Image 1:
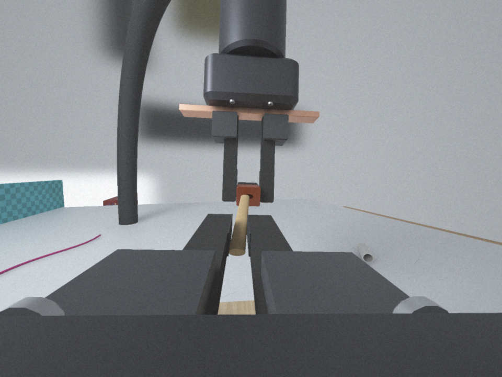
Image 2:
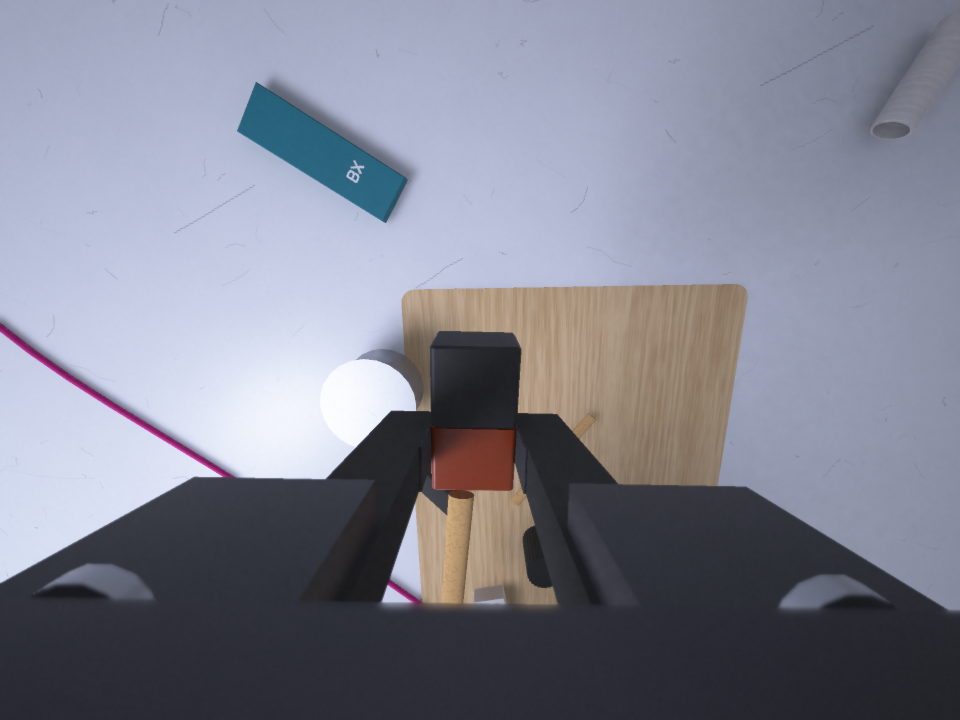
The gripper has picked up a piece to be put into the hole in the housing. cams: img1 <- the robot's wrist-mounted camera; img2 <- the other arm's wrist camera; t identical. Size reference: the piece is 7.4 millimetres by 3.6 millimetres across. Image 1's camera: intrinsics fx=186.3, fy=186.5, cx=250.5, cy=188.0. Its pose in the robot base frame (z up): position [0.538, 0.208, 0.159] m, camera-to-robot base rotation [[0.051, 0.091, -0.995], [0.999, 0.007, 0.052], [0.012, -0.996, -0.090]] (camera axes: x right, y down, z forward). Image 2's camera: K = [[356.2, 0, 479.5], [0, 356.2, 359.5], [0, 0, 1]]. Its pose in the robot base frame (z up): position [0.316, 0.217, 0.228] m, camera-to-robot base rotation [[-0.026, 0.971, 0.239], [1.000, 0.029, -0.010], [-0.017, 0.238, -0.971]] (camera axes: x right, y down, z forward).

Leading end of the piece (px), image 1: (245, 196)
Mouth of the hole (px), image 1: (248, 196)
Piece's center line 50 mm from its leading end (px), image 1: (241, 220)
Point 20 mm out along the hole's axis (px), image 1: (249, 201)
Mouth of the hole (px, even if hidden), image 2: (473, 471)
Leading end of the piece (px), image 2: (461, 494)
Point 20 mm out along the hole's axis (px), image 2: (471, 528)
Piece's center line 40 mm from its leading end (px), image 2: (453, 587)
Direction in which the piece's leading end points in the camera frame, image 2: [0.08, -0.92, -0.39]
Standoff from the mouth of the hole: 7 mm
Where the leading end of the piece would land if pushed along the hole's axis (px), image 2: (461, 473)
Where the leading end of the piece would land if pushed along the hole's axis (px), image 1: (245, 195)

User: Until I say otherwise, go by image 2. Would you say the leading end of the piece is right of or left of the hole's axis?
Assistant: Left

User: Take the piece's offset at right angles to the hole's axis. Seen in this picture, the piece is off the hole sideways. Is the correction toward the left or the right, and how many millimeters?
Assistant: Toward the right, 3 mm

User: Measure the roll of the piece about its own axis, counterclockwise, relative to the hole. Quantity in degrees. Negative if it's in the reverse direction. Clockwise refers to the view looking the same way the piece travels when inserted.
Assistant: 0

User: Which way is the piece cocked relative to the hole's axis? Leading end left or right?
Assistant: Right

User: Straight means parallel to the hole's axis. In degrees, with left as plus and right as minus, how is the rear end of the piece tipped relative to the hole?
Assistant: +3°

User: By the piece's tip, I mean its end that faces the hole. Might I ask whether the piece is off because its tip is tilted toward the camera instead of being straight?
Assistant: Yes

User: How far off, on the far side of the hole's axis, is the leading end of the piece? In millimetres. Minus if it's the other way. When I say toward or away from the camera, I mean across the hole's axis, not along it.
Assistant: -1

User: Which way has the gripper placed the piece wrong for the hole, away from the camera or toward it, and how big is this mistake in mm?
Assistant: Toward the camera, 1 mm.

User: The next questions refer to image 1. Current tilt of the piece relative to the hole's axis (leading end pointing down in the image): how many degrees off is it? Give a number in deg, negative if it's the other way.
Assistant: -6
